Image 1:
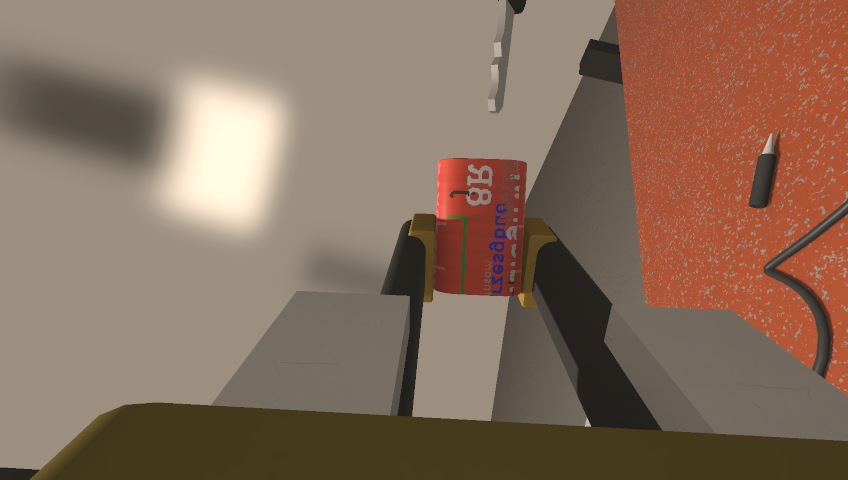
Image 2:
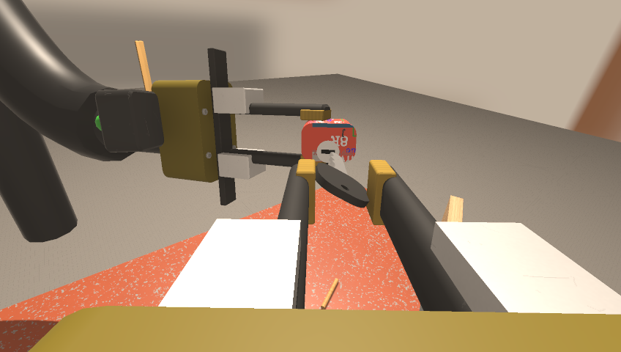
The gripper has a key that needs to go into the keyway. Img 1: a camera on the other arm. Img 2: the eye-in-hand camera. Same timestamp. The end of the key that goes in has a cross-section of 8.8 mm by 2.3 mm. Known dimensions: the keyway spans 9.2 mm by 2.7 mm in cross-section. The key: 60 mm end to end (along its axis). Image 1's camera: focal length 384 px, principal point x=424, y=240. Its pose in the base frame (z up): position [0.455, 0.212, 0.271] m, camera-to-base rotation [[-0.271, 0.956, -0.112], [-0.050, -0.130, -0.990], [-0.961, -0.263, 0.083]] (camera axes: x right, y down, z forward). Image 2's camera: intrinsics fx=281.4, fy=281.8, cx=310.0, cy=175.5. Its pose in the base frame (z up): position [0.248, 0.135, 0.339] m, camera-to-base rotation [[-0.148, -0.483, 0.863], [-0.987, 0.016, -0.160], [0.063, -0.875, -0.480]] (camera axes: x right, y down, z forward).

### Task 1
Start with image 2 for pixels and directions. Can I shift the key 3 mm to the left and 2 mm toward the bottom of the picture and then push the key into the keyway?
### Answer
Not yet. Swing the key's tail end 4 degrees toward the top of the picture, pivoting on its tip. Twist it 29 degrees anticlockwise, as seen from its tail end. Then make that move, and slide it straight in.
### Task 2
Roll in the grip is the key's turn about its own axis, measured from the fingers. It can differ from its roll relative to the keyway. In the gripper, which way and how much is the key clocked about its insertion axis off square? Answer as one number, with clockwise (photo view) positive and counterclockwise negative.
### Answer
29°
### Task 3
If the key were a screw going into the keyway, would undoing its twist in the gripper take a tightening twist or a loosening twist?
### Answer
It would take a loosening twist of 29 degrees.
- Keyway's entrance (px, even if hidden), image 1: x=497, y=167
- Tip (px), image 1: x=493, y=112
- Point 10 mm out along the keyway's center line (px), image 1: x=499, y=135
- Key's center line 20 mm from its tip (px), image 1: x=501, y=48
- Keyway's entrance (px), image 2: x=328, y=151
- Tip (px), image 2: x=334, y=154
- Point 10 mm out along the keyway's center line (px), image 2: x=328, y=154
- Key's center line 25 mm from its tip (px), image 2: x=337, y=168
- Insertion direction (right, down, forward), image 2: [0.03, -0.27, 0.96]
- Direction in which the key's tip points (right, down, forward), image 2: [0.02, -0.34, 0.94]
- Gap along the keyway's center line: 18 mm
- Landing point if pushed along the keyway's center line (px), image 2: x=333, y=149
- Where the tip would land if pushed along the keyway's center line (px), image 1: x=490, y=168
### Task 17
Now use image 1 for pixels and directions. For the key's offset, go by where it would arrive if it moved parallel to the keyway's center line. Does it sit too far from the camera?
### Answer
Yes.
